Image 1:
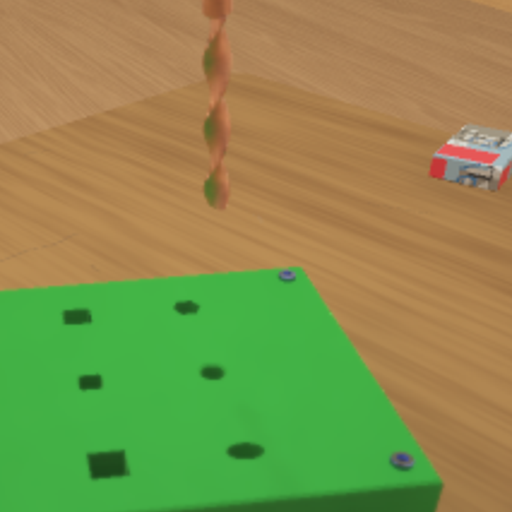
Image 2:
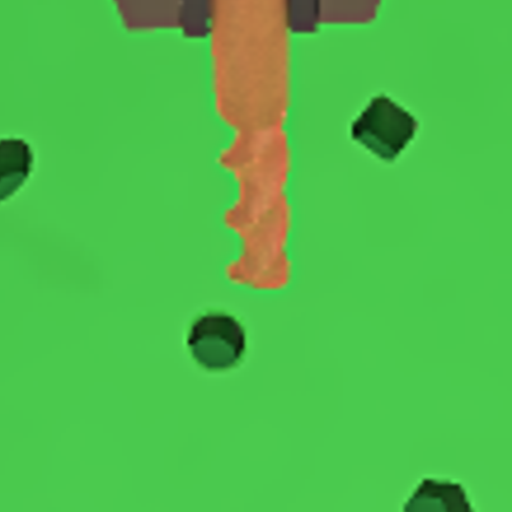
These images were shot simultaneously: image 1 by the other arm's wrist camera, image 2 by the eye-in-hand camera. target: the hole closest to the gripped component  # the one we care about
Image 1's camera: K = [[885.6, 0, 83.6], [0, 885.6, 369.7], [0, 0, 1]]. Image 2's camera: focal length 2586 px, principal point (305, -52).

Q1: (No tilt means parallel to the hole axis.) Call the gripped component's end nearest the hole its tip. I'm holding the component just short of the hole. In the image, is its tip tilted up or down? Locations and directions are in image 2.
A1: Down
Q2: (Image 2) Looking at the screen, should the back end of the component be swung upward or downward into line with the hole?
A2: downward
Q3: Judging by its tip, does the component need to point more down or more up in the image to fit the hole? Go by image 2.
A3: up
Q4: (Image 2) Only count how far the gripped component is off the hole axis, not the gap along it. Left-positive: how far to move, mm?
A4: 2 mm
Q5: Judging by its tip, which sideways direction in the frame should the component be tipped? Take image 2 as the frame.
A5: Left
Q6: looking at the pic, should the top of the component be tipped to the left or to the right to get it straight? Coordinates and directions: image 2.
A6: right
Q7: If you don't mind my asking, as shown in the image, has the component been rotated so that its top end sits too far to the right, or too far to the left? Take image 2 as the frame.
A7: Its top end sits 3° too far to the left.
